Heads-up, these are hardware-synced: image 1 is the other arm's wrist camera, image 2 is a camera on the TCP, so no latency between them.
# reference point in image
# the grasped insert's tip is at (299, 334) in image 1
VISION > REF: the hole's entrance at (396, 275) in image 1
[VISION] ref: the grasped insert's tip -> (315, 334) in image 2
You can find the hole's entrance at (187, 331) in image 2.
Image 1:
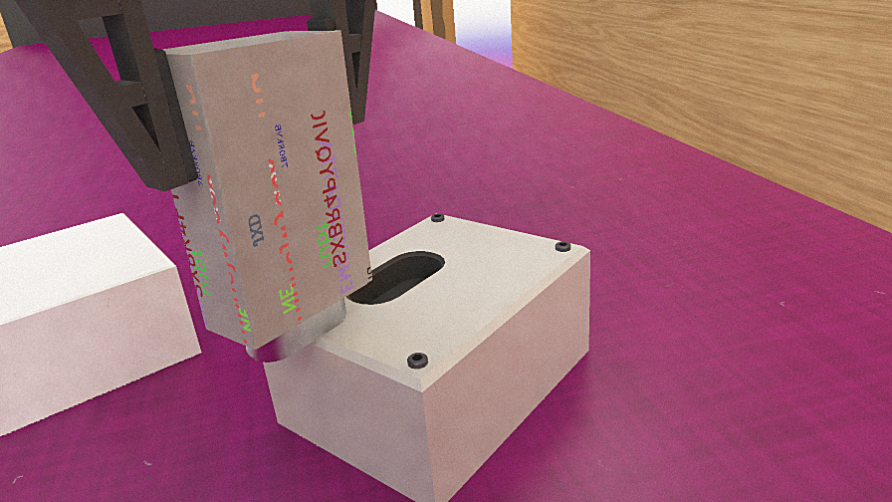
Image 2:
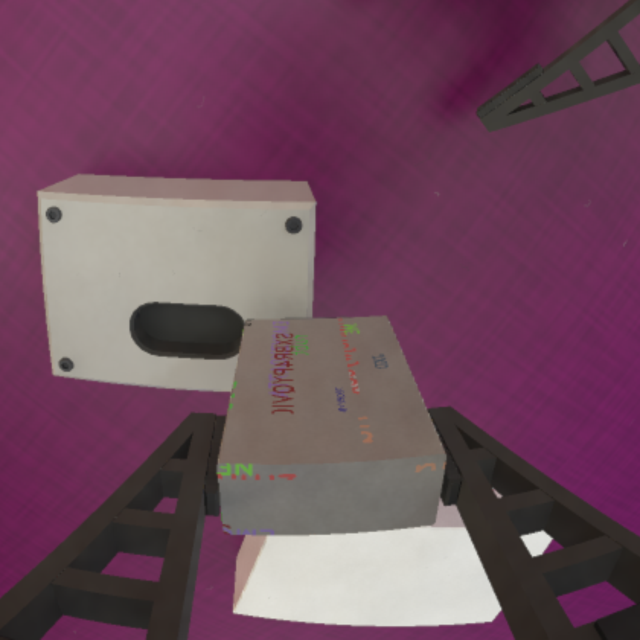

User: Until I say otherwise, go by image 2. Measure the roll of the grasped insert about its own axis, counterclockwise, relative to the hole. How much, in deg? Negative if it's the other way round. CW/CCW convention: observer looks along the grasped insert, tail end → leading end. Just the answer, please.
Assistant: 2
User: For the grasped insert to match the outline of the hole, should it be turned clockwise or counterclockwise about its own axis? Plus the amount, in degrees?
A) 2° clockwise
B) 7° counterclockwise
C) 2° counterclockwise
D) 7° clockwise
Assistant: A
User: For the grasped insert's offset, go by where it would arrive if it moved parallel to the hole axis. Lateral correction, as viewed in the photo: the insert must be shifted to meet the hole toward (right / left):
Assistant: Left
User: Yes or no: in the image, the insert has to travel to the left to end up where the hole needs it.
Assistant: Yes
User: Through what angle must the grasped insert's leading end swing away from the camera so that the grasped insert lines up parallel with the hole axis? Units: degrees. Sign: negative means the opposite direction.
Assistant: 1
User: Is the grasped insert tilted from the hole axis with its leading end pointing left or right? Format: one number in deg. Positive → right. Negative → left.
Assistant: 2
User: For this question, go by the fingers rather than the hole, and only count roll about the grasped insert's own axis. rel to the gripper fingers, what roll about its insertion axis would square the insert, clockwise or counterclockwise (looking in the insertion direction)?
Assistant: clockwise
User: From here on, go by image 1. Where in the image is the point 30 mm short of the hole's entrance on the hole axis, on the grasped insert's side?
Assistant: (382, 166)
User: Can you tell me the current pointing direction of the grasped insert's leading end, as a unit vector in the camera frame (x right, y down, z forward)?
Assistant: [0.07, 0.91, 0.40]
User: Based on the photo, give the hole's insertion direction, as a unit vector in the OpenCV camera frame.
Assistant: [0.08, 0.90, 0.43]
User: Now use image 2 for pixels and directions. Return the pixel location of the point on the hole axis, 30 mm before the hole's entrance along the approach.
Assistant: (167, 388)
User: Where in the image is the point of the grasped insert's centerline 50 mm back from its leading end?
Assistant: (327, 451)
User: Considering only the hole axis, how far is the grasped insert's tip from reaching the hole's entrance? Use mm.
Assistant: 0.6 mm
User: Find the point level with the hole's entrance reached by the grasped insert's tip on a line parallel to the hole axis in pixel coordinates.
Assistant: (315, 333)
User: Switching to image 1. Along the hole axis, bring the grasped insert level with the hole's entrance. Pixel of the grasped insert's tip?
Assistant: (300, 336)
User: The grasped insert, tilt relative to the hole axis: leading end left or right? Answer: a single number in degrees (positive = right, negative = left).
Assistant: -1
